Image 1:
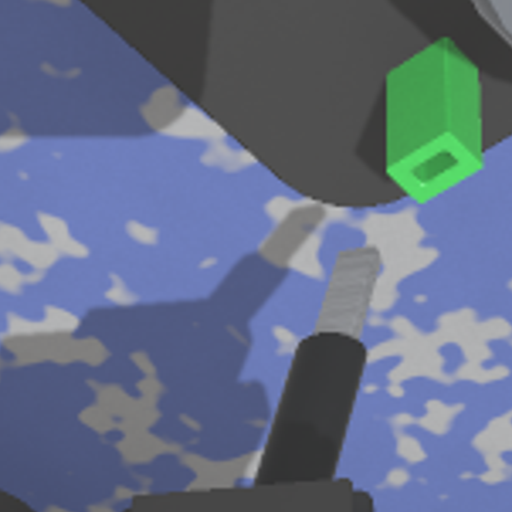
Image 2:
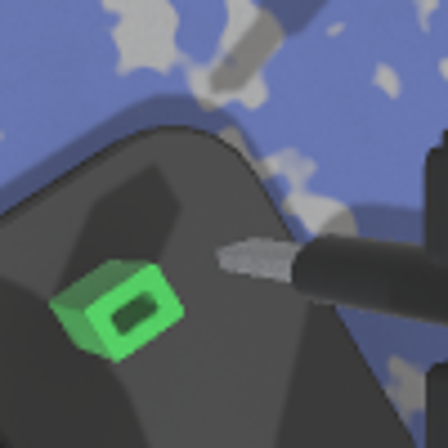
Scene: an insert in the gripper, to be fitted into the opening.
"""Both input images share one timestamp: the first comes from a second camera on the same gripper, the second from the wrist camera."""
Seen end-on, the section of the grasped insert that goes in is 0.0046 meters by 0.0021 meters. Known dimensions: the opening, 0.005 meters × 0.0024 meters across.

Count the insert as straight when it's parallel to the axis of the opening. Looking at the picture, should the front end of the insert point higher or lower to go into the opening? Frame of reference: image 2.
lower
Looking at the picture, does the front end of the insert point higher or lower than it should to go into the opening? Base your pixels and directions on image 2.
higher
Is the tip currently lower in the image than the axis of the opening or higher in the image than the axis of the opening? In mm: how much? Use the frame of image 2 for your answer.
higher, 7 mm
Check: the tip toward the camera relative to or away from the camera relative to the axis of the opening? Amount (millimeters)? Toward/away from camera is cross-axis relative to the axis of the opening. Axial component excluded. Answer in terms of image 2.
away, 8 mm
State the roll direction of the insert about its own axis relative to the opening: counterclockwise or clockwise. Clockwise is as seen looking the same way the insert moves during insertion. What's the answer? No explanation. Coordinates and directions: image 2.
clockwise
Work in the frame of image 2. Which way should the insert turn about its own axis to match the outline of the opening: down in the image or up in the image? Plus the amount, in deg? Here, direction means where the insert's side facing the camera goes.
down, 18.6°
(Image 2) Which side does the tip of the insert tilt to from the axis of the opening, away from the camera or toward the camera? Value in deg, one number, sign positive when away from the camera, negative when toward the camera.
-10.1
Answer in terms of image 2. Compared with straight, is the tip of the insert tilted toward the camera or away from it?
The tip is tilted 10.1° toward the camera.
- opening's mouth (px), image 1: (434, 168)
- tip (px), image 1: (360, 255)
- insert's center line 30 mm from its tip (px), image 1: (301, 454)
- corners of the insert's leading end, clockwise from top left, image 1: (337, 250), (376, 244), (383, 259), (344, 265)
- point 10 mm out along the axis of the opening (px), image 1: (435, 231)
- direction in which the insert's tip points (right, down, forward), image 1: [0.16, -0.71, 0.69]
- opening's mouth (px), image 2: (135, 312)
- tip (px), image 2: (237, 253)
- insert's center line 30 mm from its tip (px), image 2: (426, 283)
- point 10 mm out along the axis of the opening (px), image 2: (164, 318)
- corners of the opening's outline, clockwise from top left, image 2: (109, 315), (148, 288), (161, 308), (122, 335)
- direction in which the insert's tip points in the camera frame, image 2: [-0.66, -0.06, 0.75]
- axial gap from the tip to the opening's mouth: 6 mm
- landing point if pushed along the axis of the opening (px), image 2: (215, 252)
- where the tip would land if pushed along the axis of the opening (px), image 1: (361, 215)
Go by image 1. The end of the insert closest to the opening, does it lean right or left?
It leans right.
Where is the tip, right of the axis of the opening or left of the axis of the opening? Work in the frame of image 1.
left
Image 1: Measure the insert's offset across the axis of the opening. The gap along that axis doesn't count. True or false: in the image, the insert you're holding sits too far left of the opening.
True
